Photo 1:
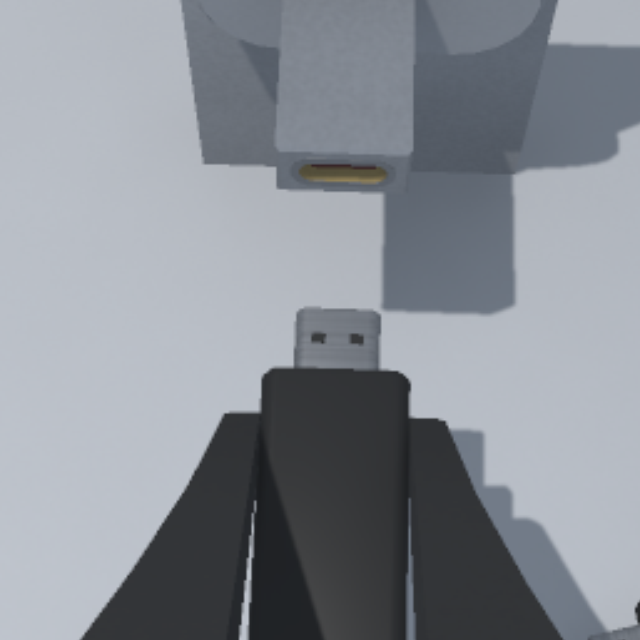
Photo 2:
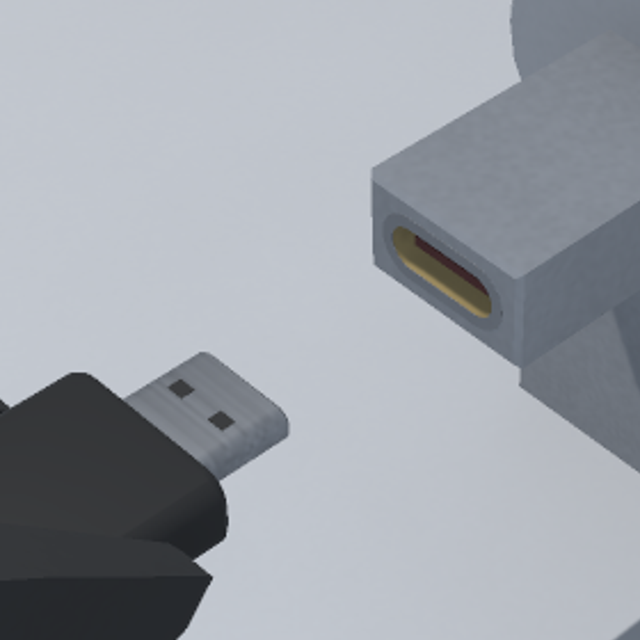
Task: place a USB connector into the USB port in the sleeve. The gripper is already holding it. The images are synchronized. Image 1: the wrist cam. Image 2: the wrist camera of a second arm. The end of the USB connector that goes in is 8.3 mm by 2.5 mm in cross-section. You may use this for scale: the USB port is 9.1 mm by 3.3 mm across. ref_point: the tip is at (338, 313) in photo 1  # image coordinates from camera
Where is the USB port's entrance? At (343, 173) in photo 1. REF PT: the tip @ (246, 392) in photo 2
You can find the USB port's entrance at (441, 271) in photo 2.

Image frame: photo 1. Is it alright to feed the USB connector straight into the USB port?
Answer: Yes. It's lined up and straight, so guide it straight in.

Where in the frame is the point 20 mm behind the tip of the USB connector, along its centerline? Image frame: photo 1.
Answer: (331, 506)

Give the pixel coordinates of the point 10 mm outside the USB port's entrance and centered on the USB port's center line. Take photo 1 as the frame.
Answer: (340, 259)

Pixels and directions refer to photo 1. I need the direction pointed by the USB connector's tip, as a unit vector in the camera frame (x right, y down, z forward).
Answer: [0.03, -0.94, 0.35]

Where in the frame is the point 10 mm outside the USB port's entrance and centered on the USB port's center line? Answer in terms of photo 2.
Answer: (322, 346)

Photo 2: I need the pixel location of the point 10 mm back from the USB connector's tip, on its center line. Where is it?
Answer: (112, 476)

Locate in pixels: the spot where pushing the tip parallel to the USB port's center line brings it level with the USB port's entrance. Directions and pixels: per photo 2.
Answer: (441, 269)

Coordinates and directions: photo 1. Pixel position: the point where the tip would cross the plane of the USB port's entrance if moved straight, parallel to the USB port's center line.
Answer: (343, 172)
